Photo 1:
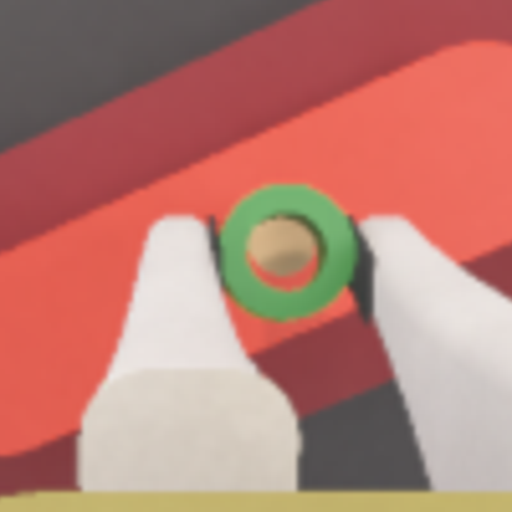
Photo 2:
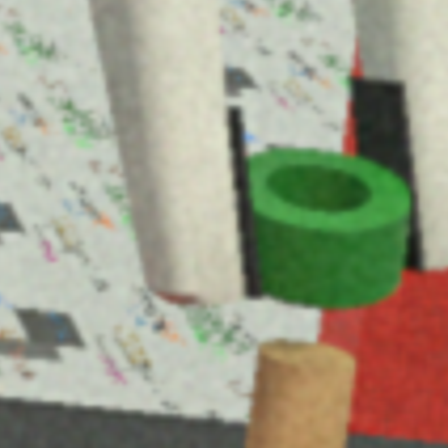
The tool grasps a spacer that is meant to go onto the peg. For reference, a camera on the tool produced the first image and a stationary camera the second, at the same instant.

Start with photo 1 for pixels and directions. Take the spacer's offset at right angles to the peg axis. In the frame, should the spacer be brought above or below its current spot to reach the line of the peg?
Above
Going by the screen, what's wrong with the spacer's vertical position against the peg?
It's low
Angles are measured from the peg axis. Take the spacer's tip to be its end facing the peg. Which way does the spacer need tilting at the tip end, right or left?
Right
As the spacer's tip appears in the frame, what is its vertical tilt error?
Tip tilted down
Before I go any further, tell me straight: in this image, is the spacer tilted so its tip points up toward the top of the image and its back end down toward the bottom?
No
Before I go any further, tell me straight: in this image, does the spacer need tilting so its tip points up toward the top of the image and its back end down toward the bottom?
Yes
